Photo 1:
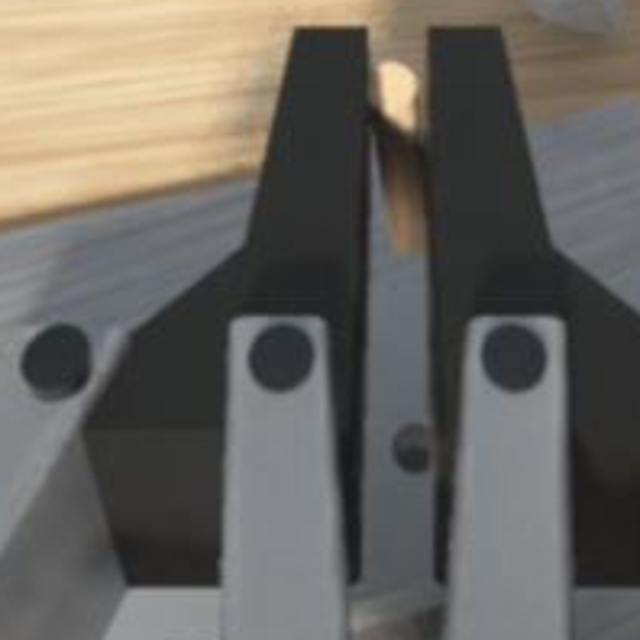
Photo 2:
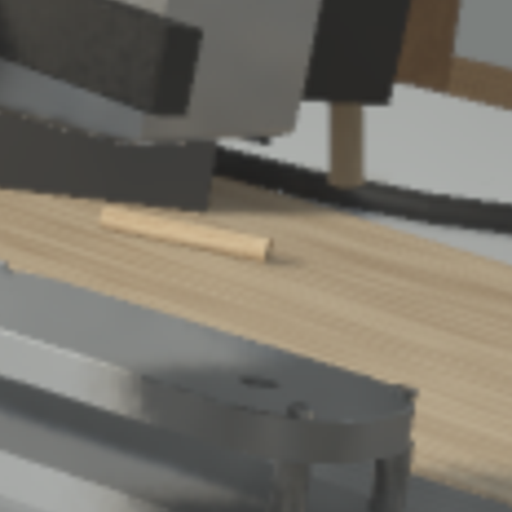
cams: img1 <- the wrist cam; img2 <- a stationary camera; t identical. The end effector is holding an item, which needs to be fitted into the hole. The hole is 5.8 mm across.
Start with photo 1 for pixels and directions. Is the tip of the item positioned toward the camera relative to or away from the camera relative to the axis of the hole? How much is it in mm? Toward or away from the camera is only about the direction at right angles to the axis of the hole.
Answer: away, 10.8 mm
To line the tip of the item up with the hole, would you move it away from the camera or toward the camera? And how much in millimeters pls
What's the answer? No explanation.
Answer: toward, 10.8 mm
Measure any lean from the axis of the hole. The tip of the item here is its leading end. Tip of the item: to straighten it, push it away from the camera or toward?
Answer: Toward
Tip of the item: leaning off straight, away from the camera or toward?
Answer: Away
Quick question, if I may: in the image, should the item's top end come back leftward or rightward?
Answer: It should come back 3.0° rightward.
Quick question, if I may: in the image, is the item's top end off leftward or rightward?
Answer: It is off 3.0° leftward.
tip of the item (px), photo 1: (411, 233)
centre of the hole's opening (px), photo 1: (415, 448)
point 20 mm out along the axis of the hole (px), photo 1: (414, 364)
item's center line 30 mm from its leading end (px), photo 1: (392, 104)
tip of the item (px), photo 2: (347, 182)
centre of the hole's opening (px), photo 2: (259, 382)
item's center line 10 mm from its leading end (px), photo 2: (345, 112)
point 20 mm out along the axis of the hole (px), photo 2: (280, 240)
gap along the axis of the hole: 28.0 mm
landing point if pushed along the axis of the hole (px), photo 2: (318, 379)
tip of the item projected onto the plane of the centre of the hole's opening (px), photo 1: (413, 358)
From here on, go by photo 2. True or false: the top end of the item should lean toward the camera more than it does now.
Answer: False
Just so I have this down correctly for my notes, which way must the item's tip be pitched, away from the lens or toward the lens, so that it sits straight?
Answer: Toward
